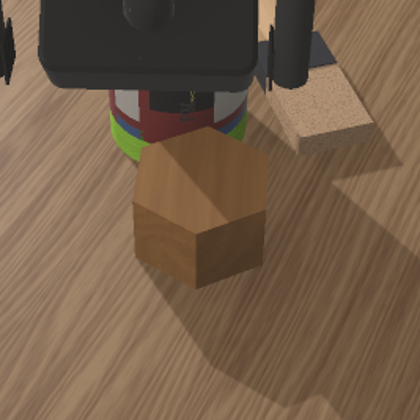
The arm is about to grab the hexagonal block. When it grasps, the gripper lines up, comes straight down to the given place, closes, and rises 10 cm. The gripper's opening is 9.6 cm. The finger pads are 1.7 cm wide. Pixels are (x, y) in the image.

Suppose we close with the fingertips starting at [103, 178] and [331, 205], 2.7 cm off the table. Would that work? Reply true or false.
true
